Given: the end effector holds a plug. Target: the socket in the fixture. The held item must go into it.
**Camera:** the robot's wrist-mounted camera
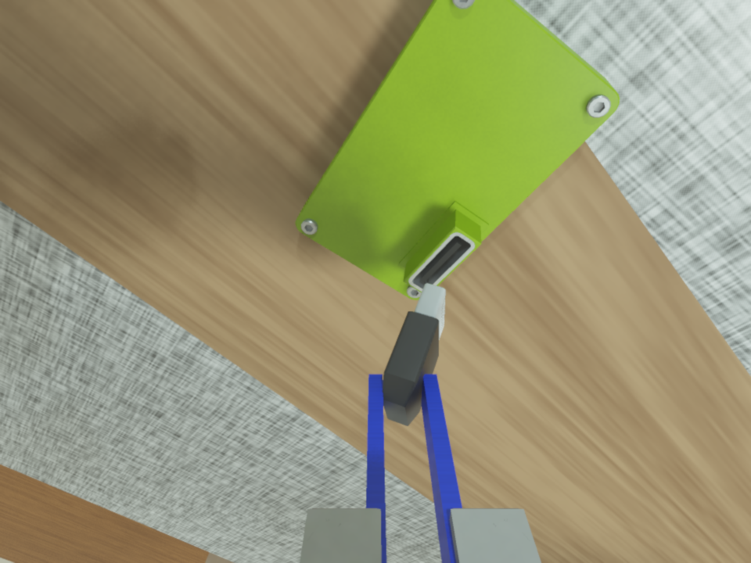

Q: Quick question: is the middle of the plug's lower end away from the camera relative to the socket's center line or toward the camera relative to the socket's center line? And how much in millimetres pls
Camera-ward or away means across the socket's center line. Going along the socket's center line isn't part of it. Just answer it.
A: Away, 3.0 mm
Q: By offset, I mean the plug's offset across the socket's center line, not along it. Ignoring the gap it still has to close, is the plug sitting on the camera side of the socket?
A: No
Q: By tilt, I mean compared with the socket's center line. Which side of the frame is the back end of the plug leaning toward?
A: Left
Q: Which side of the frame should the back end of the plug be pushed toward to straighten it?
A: Right
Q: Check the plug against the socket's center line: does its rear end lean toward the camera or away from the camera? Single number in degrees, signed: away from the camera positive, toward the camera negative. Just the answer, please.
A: +20
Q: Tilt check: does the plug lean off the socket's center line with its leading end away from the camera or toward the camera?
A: Toward
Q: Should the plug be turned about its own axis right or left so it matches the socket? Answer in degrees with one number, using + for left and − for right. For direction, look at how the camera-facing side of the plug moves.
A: -34
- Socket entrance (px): (440, 264)
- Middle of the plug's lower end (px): (435, 305)
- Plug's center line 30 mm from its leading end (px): (403, 392)
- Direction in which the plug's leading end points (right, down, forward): [0.37, -0.81, 0.46]
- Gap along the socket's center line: 18.4 mm
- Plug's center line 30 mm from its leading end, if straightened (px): (429, 380)
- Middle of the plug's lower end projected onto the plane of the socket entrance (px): (437, 270)
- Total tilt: 24 deg
